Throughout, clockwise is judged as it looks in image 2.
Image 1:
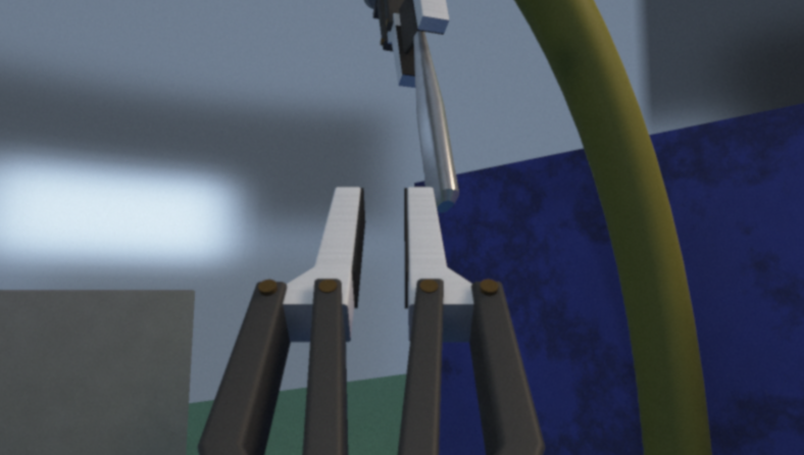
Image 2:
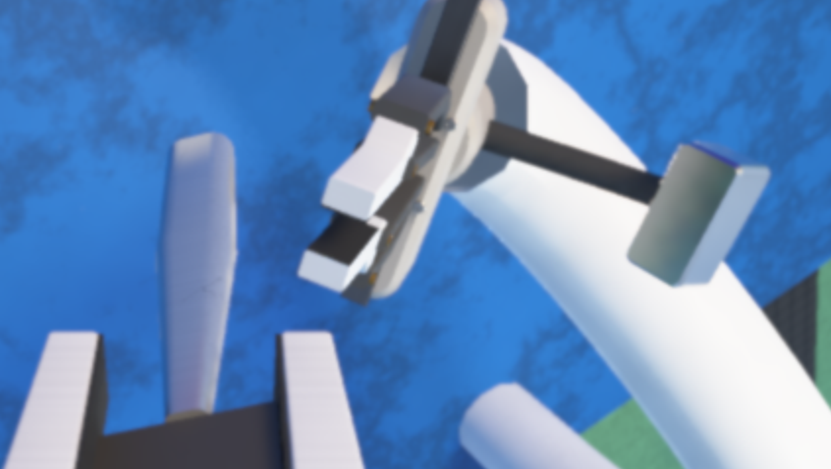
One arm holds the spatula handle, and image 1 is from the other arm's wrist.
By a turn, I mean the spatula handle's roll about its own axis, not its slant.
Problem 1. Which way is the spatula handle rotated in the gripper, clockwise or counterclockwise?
counterclockwise

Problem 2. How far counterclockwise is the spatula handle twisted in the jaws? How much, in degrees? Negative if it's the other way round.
14
